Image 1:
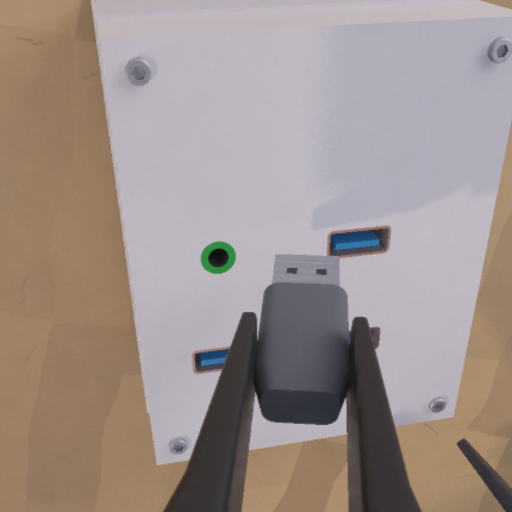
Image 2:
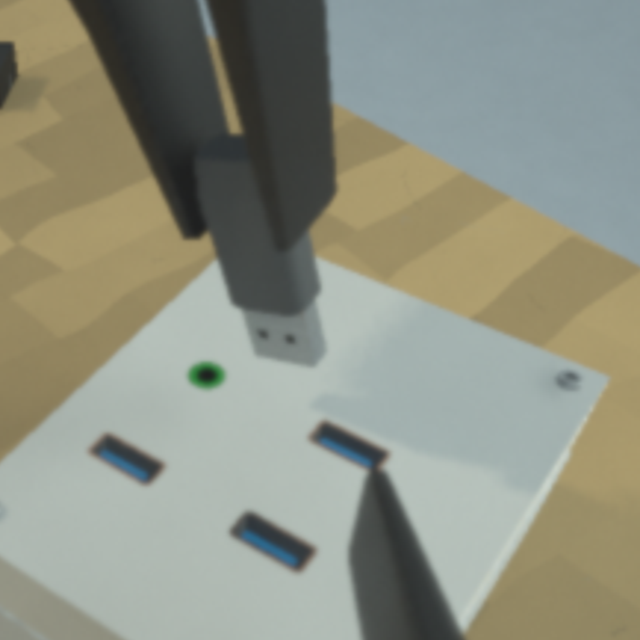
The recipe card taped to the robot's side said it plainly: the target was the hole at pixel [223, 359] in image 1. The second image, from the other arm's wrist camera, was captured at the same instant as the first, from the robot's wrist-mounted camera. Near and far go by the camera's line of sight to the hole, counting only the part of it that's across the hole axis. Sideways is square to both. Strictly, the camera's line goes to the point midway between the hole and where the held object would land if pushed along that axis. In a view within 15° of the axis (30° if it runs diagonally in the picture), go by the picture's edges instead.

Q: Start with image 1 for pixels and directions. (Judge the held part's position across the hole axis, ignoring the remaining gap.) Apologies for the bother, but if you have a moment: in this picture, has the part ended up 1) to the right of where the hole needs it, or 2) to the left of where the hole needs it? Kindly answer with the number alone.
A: 1

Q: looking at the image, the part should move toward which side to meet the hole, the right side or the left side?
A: the left side

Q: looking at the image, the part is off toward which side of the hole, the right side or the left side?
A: the right side

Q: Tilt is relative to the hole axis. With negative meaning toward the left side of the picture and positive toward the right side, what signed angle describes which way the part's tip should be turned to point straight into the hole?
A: -18.3°

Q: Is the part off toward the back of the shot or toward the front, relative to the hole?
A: Toward the front

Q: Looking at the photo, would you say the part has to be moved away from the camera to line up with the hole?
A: Yes
